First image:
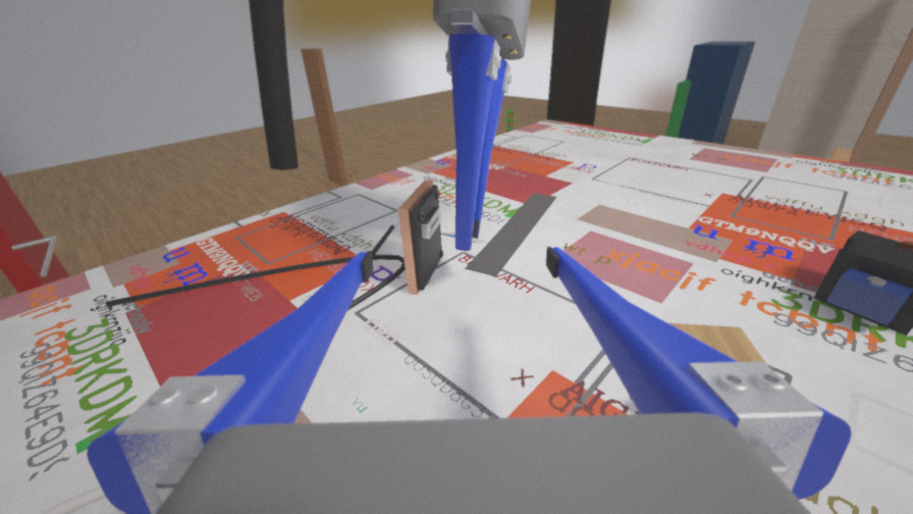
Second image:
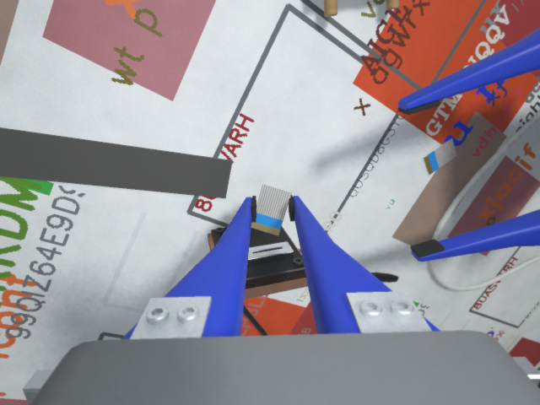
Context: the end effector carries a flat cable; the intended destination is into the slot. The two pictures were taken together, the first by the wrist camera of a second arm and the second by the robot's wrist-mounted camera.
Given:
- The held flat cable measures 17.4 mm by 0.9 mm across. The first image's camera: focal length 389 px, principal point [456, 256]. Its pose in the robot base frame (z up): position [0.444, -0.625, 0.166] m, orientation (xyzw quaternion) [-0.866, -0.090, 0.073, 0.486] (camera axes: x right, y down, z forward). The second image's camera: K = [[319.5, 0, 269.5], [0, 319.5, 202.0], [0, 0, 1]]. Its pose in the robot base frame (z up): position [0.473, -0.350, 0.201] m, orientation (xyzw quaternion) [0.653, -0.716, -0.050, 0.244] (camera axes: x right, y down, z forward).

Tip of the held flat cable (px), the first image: [447, 233]
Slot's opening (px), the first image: [435, 222]
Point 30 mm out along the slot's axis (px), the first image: [477, 225]
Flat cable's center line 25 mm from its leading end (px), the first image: [478, 241]
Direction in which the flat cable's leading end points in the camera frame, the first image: [-0.85, -0.25, 0.46]
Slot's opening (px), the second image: [267, 249]
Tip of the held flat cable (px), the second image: [264, 231]
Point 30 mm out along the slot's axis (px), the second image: [267, 203]
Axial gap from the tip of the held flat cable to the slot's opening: 8.4 mm
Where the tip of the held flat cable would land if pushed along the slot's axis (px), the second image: [264, 243]
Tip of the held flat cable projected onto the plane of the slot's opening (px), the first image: [435, 232]
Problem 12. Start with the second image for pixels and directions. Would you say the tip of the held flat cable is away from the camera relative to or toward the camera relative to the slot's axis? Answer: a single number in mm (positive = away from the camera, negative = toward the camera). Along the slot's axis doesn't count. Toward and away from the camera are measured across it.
+7.3
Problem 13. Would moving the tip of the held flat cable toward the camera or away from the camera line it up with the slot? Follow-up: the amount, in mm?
Toward, 7.3 mm
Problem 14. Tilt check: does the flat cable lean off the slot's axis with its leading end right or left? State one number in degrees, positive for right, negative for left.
-16
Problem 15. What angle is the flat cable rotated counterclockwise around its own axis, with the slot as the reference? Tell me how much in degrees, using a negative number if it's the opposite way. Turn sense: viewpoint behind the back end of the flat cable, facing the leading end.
-24
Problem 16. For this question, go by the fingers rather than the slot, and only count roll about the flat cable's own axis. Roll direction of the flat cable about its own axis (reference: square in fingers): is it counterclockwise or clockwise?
Clockwise
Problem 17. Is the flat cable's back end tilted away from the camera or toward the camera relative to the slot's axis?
Away
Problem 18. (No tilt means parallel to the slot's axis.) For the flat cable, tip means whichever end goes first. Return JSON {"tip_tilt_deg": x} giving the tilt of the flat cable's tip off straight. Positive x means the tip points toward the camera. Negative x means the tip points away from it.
{"tip_tilt_deg": 5}
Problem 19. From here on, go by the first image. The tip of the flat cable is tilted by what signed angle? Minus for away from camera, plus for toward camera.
-15°
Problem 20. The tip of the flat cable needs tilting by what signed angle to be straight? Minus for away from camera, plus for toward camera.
+15°
